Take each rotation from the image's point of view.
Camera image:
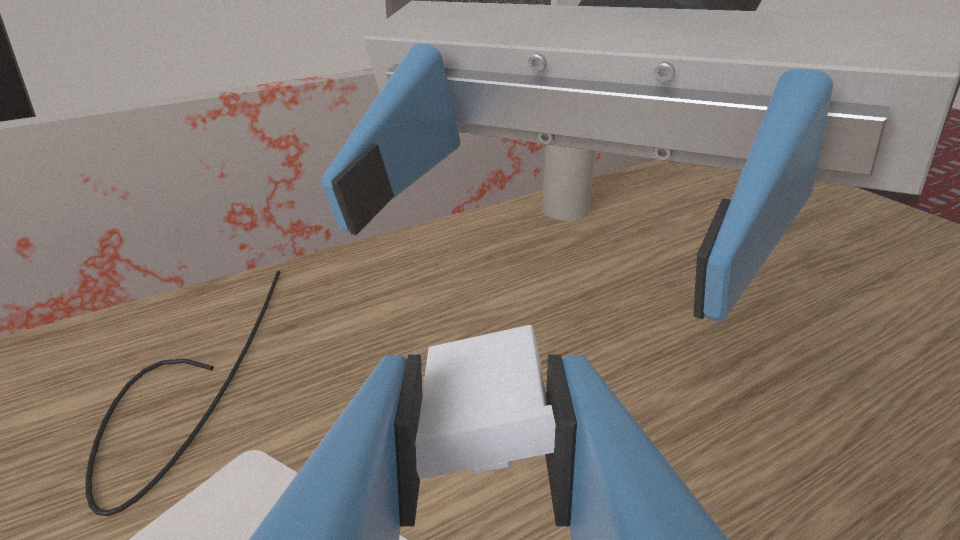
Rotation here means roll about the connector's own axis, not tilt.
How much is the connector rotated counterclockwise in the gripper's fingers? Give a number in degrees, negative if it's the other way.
+13.9
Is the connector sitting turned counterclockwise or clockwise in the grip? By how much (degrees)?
13.9° counterclockwise
